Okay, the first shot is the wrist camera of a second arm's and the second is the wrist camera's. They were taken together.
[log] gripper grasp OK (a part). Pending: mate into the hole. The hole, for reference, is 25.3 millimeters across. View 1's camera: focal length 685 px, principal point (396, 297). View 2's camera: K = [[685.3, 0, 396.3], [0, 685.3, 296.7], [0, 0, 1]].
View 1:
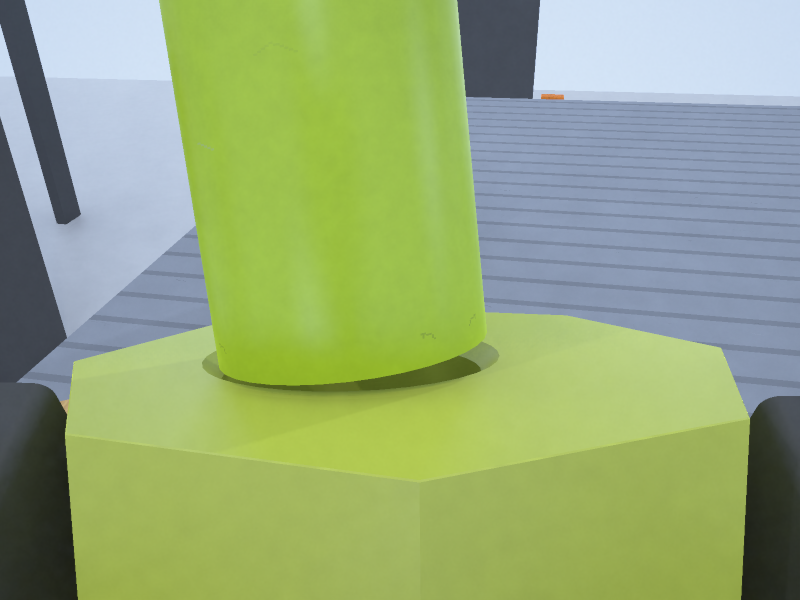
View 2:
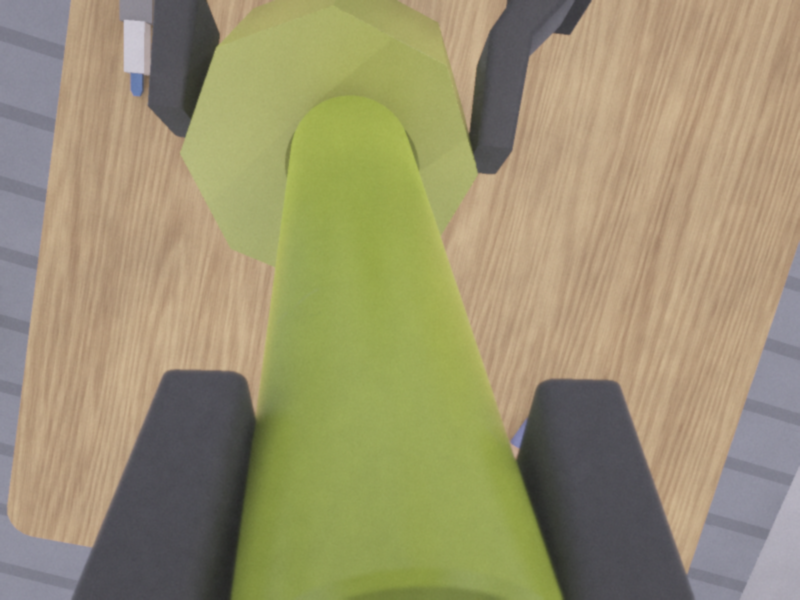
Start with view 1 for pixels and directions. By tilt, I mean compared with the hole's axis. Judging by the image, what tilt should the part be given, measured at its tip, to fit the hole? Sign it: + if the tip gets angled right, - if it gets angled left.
-6°
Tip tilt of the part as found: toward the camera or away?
As found, the tip is tilted 3° away from the camera.
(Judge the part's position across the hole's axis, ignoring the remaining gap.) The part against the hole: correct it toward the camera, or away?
away
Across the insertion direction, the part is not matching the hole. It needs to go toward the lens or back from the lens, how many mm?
Back from the lens, 4.1 mm.
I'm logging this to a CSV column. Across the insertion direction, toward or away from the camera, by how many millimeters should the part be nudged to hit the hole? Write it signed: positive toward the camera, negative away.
-4.1
